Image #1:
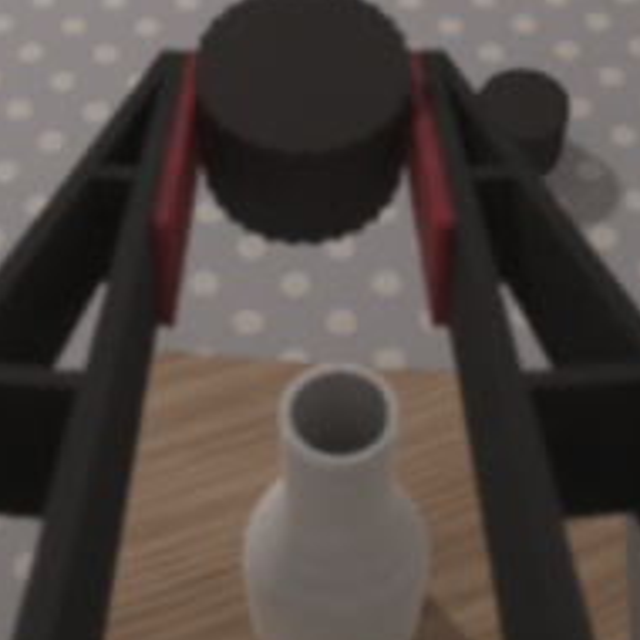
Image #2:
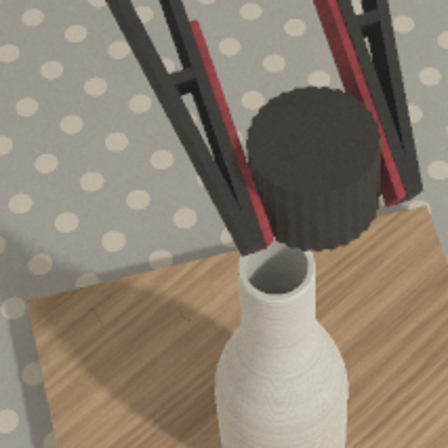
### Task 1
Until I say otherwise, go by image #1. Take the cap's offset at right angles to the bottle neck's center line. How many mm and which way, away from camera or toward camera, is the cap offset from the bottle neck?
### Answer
8 mm away from the camera.
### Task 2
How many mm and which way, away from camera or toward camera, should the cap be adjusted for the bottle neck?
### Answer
8 mm toward the camera.
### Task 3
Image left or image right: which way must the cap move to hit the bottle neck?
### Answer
Image right
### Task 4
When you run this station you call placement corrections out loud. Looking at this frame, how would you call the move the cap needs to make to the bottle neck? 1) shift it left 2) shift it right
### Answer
2
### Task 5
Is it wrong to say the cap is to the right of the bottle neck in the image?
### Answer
Yes
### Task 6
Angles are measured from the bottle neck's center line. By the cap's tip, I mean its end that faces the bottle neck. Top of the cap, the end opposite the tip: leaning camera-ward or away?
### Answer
Camera-ward
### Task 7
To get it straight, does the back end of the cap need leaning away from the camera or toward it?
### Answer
Away from the camera
